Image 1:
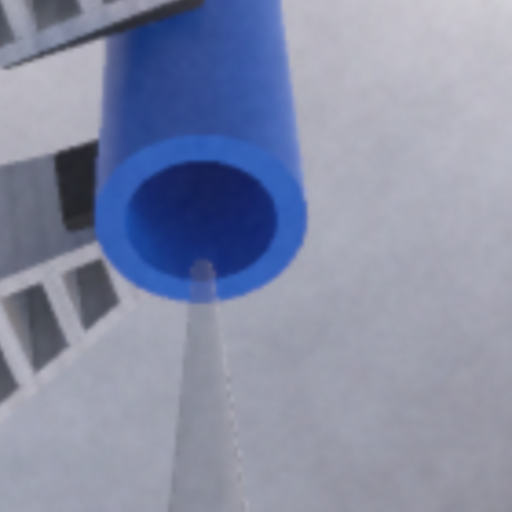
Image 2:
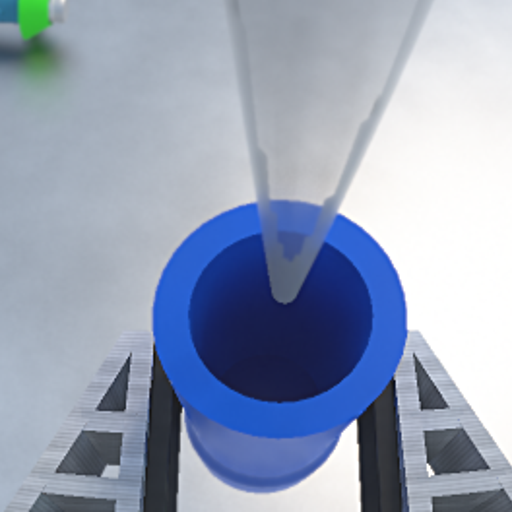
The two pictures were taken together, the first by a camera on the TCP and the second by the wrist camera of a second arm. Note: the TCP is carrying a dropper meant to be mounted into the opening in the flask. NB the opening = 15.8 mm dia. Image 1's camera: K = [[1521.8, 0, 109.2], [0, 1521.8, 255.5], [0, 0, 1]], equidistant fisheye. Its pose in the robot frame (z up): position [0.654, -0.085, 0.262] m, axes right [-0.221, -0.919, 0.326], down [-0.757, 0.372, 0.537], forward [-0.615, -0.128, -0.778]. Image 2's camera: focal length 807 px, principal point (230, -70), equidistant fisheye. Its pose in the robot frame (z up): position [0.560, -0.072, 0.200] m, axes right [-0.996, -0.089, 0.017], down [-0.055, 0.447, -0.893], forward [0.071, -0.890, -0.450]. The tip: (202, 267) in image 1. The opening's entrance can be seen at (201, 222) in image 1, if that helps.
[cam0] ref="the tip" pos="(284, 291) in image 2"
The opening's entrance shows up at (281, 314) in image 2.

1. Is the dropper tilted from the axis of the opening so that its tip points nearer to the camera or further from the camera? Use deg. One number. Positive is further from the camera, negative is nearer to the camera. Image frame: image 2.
0
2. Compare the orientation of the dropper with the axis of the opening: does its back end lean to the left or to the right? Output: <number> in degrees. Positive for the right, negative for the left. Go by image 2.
0
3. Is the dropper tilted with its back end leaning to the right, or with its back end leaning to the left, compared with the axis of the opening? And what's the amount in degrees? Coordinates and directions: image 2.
0°
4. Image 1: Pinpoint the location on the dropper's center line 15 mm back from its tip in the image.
(205, 372)
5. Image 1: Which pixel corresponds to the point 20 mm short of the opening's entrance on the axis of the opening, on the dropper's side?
(204, 356)
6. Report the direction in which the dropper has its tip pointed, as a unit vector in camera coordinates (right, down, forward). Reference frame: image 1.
[0.03, -0.64, 0.77]
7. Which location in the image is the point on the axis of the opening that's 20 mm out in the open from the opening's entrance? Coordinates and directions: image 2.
(293, 235)
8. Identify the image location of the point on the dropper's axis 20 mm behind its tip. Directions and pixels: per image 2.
(299, 191)
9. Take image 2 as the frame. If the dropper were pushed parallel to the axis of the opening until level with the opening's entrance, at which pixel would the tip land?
(280, 314)
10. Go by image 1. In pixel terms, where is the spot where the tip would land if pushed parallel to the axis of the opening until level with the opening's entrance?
(201, 222)
